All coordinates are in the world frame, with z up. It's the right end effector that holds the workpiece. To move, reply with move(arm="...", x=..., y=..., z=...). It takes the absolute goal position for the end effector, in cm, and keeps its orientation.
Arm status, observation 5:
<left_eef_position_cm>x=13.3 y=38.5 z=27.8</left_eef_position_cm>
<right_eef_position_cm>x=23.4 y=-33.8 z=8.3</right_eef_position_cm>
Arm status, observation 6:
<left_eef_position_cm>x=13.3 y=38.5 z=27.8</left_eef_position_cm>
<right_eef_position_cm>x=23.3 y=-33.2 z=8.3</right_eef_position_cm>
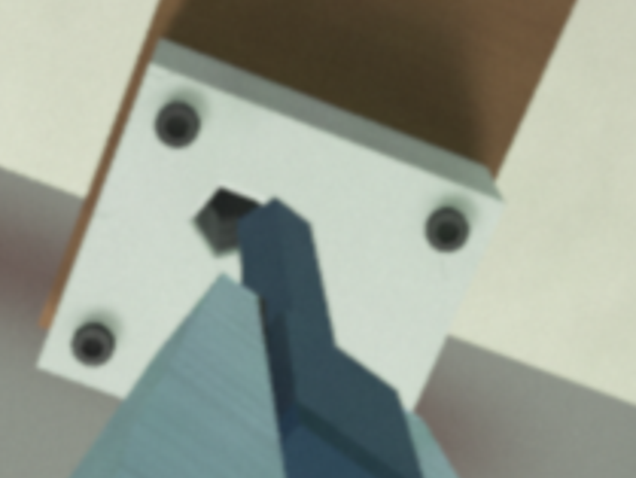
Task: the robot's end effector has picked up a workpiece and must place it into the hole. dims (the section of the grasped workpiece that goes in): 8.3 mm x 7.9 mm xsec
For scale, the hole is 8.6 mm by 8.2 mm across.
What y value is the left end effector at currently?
38.5
